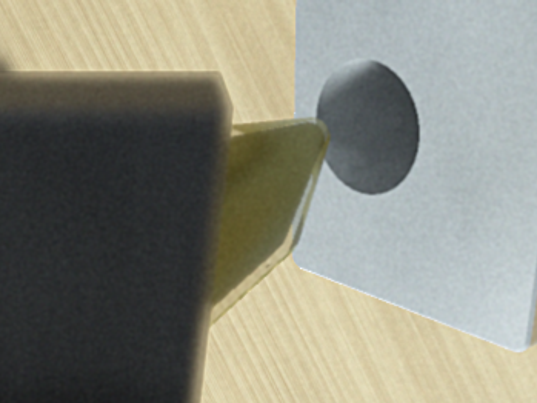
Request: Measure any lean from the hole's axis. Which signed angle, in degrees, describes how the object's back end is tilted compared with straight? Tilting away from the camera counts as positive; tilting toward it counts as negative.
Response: -7°
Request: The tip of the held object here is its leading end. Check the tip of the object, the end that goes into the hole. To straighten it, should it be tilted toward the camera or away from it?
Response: Toward the camera
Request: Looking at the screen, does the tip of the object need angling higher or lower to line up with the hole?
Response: Lower
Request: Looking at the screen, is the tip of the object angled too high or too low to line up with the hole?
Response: Too high
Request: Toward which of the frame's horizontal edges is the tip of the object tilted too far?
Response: Toward the top edge
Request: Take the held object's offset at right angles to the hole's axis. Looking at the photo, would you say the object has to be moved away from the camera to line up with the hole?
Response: Yes
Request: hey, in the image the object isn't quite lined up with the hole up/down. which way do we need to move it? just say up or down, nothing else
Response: down
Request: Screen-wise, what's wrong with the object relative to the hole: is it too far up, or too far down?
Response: It's too far up on the screen.
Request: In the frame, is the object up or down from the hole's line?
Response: It's up from the line in the frame.
